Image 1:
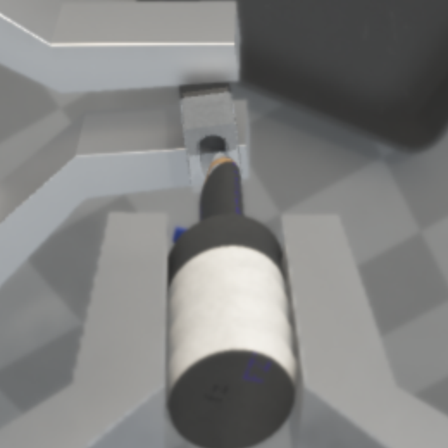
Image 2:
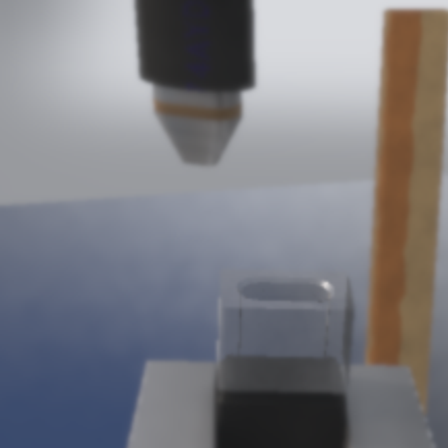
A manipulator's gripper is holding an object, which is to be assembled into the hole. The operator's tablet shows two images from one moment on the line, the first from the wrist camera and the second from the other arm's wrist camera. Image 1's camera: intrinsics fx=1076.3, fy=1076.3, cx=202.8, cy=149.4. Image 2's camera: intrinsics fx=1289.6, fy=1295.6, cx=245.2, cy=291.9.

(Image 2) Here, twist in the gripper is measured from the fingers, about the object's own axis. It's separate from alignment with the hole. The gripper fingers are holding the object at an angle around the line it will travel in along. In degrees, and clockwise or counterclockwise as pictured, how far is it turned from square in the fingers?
14 degrees, clockwise

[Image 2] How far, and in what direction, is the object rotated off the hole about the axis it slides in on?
22 degrees clockwise

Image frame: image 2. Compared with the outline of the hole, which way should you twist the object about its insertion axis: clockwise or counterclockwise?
Twist it counterclockwise.

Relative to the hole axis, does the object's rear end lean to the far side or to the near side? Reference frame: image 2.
Near side

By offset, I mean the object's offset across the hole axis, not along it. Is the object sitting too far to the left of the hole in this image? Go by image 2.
Yes

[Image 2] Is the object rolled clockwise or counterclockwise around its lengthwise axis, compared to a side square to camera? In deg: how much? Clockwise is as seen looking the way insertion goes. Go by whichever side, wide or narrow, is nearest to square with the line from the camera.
Clockwise, 24°

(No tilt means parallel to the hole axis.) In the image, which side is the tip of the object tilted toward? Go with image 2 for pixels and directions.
Right
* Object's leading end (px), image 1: (218, 162)
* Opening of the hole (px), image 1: (213, 159)
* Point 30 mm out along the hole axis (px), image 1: (233, 313)
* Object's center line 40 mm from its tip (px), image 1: (231, 399)
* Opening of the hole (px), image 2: (285, 288)
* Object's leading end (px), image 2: (200, 161)
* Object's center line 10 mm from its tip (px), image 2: (194, 39)
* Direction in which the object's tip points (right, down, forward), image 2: [0.02, 0.87, 0.48]
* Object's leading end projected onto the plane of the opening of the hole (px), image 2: (198, 284)
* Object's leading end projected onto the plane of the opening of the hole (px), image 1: (211, 114)
